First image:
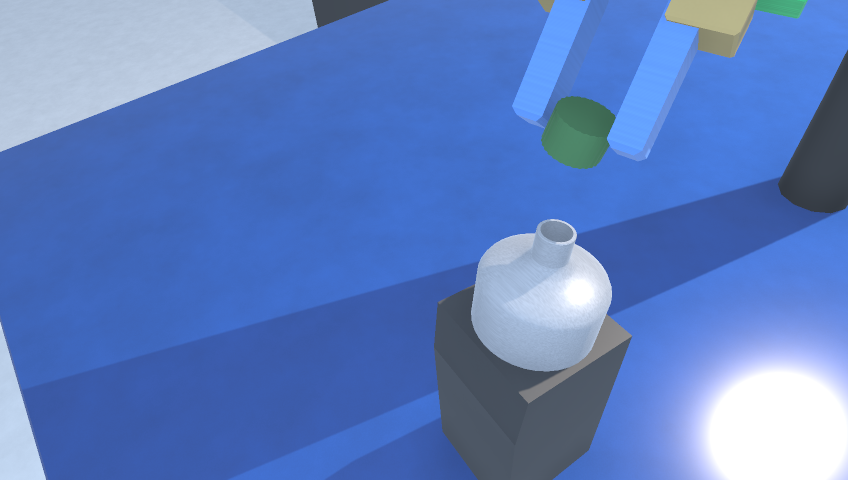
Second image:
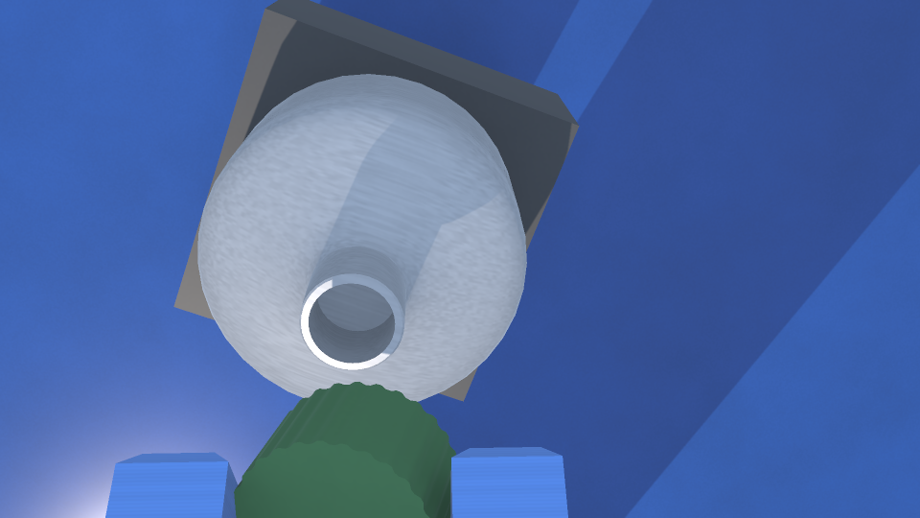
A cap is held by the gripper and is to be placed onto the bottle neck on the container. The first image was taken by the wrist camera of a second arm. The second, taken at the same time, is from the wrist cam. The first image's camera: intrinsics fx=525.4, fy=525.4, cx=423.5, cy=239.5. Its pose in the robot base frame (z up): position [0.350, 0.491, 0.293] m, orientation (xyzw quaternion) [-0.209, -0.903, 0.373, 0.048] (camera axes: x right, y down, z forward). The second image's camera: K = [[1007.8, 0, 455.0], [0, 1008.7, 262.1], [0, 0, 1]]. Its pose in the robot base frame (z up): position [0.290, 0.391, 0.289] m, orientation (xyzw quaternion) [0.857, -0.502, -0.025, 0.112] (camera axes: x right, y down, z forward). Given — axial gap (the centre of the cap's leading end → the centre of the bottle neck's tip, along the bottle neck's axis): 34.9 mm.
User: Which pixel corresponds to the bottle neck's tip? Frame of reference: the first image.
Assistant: [556, 231]
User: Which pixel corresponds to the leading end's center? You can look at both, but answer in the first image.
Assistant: [571, 147]
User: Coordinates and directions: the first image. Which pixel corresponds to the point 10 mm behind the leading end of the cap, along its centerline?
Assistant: [582, 125]
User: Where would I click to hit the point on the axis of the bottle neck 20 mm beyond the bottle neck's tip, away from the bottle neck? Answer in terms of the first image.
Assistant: [568, 190]
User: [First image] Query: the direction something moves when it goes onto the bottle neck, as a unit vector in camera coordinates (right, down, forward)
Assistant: [-0.04, 0.75, 0.67]
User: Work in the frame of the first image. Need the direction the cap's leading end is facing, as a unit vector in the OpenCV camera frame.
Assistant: [-0.20, 0.64, 0.74]
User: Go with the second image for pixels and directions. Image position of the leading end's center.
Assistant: [365, 468]
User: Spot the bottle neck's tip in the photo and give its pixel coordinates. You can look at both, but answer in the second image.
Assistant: [351, 323]
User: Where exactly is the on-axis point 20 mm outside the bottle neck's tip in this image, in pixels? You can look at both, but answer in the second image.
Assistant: [340, 384]
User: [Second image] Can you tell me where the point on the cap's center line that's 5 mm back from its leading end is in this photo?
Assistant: [354, 491]
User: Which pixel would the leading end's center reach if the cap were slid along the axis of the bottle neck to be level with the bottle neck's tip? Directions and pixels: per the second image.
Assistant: [379, 346]
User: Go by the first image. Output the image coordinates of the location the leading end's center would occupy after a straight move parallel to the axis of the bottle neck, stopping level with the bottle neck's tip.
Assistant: [551, 222]
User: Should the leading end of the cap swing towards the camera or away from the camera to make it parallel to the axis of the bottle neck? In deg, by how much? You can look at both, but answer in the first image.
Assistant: 4° towards
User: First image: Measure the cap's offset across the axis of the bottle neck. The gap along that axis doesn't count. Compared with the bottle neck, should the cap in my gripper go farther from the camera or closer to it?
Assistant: It should go closer to the camera.
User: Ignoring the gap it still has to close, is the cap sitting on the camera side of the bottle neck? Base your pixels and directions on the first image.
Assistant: No
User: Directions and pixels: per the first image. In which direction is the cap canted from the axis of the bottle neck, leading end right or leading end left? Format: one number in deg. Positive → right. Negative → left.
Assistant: -11
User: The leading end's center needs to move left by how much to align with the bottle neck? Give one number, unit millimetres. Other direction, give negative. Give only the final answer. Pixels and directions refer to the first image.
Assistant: -2.9
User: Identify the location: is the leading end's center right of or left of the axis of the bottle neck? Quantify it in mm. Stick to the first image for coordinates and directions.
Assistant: 2.9 mm left
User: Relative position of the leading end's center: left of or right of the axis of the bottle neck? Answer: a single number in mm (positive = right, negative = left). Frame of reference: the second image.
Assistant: 4.6
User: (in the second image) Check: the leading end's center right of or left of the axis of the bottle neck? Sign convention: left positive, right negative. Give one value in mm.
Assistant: -4.6
